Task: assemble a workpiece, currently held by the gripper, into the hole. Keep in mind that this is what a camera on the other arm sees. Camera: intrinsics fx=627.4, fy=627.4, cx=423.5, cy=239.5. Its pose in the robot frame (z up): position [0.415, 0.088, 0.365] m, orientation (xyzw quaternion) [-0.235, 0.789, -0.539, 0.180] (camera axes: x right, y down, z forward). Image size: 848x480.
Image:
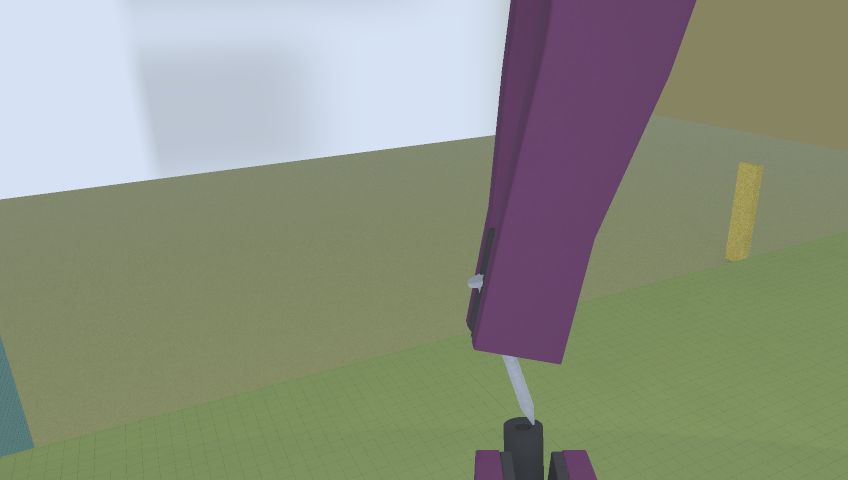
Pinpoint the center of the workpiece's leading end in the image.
[533, 424]
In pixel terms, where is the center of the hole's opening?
[523, 426]
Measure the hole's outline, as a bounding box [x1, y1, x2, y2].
[515, 422, 530, 430]
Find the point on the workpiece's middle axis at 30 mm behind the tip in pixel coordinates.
[489, 301]
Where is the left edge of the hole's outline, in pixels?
[515, 426]
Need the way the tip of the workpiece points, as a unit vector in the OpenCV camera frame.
[0.34, 0.92, 0.19]
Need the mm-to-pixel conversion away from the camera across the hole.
2.2
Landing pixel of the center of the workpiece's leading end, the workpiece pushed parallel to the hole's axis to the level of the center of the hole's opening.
[533, 431]
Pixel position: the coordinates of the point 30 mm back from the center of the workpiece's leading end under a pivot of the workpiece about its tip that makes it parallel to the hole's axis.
[530, 292]
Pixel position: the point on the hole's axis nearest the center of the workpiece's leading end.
[522, 419]
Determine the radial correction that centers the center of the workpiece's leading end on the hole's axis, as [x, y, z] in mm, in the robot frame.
[2.9, -0.8, -0.4]
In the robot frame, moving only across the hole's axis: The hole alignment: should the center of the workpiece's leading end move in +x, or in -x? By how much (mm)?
+x, 2.9 mm
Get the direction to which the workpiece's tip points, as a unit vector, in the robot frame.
[-0.34, -0.06, -0.94]
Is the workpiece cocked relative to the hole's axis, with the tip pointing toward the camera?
No
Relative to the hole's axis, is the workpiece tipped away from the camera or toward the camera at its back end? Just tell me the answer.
Toward
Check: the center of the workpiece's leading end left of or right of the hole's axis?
Right
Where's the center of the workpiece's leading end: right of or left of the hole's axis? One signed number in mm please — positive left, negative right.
-2.3
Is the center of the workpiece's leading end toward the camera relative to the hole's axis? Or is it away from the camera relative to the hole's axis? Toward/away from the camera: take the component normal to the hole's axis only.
Toward
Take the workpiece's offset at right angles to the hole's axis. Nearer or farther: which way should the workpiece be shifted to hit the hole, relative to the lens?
Farther
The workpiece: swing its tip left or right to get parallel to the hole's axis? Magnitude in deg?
Left, 17°
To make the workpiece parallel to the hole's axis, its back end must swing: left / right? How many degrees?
Right, 17°
